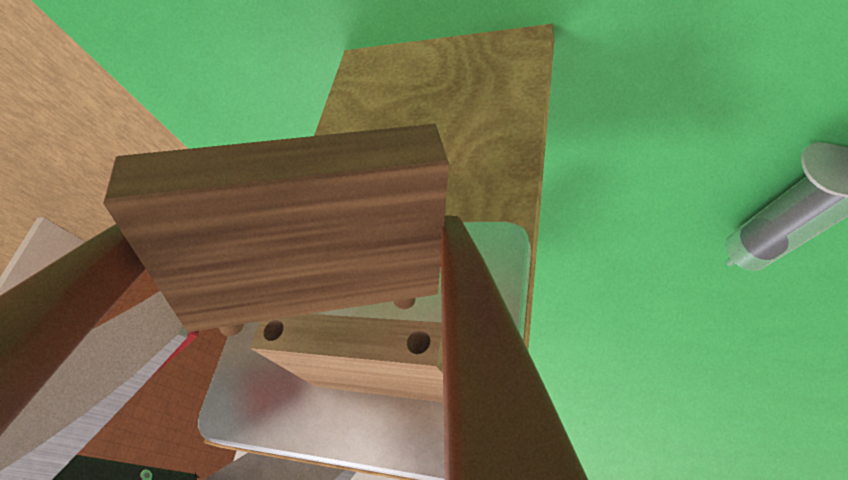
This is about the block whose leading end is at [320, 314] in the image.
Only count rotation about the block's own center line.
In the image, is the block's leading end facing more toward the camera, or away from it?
Away
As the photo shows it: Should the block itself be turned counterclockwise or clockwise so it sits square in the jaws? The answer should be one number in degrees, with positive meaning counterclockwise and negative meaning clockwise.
-13
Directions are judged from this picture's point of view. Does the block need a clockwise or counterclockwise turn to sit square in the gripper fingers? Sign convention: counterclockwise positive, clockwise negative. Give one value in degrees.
-13
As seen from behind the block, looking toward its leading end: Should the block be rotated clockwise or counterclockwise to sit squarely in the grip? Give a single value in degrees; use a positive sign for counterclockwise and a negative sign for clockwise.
-13
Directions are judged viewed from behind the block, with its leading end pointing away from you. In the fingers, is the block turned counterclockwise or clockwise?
Counterclockwise
